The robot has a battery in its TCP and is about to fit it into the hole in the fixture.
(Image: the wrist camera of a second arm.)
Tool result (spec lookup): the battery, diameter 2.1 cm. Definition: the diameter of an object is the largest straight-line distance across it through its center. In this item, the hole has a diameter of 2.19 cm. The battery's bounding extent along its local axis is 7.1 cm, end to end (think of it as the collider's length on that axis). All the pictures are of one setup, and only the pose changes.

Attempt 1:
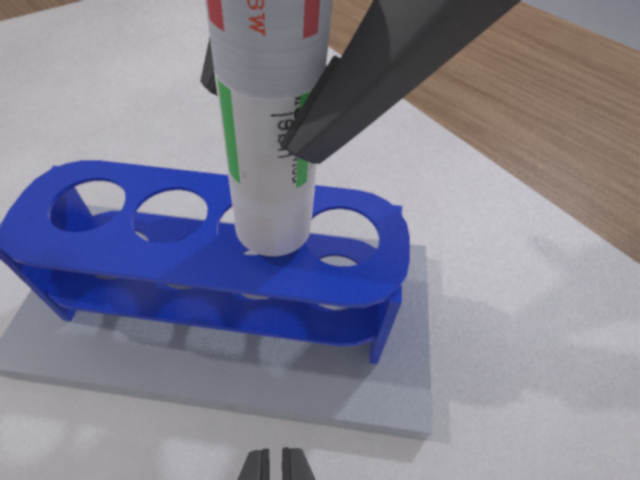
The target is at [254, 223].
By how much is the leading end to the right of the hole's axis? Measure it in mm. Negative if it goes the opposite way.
5.3
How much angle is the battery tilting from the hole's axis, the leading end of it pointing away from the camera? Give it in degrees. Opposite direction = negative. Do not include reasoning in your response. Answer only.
0

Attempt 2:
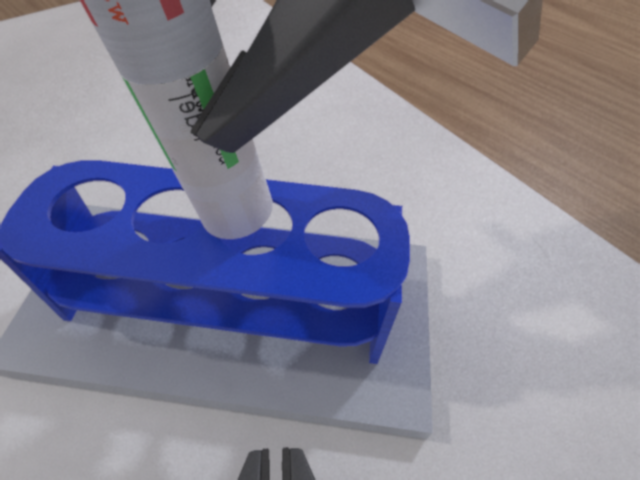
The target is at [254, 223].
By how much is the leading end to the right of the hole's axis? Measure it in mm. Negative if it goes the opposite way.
-4.3

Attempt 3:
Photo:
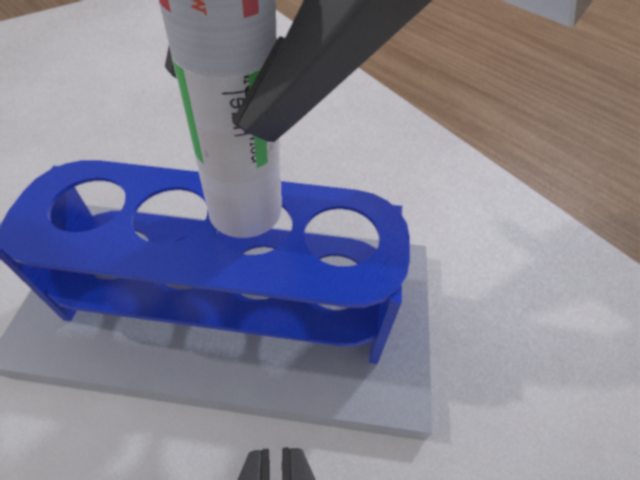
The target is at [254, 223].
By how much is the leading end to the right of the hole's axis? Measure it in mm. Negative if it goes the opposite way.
-2.0
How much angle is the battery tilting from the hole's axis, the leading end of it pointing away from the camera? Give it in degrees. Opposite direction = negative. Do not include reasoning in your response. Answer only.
-1

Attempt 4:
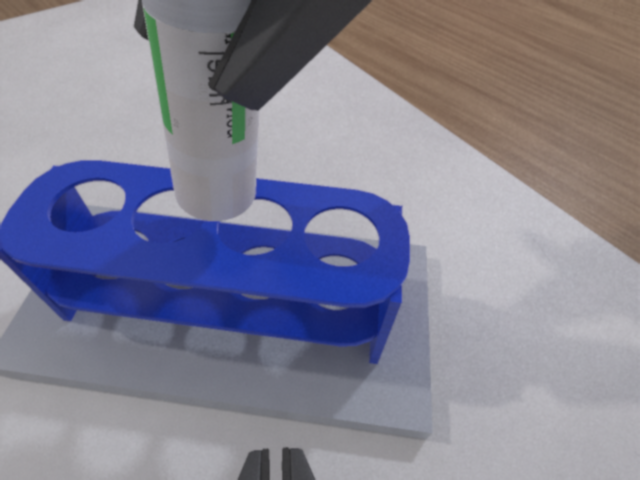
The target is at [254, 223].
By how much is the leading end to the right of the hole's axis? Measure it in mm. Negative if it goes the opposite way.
-8.9

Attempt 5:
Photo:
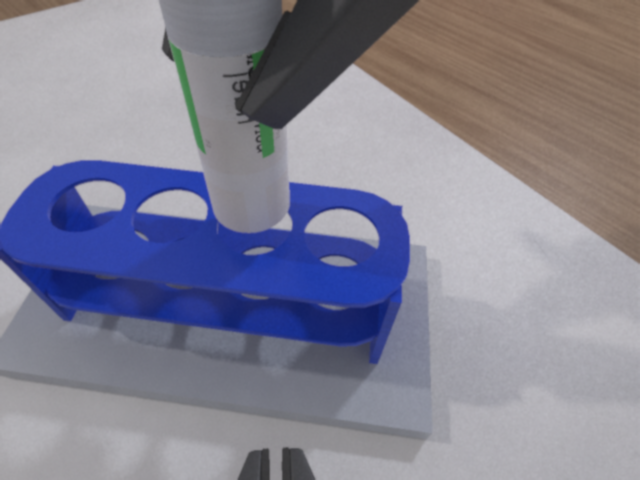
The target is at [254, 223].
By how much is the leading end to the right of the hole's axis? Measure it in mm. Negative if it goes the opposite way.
0.0
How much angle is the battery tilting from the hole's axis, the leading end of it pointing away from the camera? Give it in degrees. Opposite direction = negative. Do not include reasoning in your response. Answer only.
0
